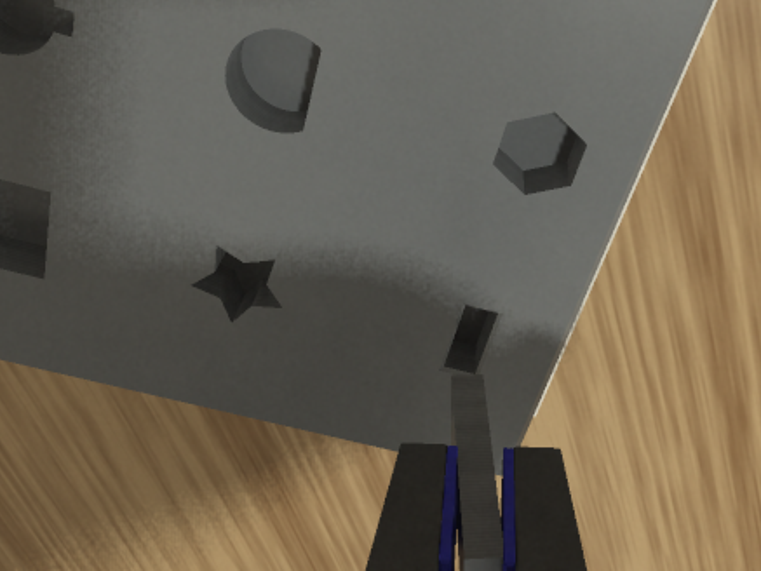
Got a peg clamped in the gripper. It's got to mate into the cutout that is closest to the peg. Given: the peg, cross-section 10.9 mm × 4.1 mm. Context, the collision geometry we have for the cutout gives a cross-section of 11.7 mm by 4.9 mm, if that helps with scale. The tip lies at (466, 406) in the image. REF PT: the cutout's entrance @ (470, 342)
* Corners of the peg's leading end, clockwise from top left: (451, 375), (483, 374), (481, 435), (450, 437)
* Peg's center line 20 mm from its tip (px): (478, 541)
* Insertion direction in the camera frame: [0.02, -0.43, 0.90]
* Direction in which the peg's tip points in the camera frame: [-0.08, -0.46, 0.88]
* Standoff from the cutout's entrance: 12.8 mm
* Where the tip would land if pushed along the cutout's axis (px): (469, 343)
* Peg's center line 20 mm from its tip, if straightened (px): (460, 537)
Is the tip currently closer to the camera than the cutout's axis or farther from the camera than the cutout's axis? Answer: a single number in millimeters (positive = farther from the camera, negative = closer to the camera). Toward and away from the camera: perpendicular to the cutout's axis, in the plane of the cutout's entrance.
0.2
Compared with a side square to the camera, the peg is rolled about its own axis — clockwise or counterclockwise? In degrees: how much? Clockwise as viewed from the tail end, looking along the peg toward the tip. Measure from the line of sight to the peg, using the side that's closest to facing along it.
Clockwise, 4.7 deg
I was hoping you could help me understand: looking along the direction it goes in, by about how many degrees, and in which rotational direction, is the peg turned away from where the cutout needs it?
15.5° counterclockwise
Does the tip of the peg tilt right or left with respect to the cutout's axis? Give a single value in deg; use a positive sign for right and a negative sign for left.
-5.6
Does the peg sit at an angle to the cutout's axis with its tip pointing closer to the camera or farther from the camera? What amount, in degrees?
Closer, 1.7 deg
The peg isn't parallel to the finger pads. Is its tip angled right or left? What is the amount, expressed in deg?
Left, 6.0 deg
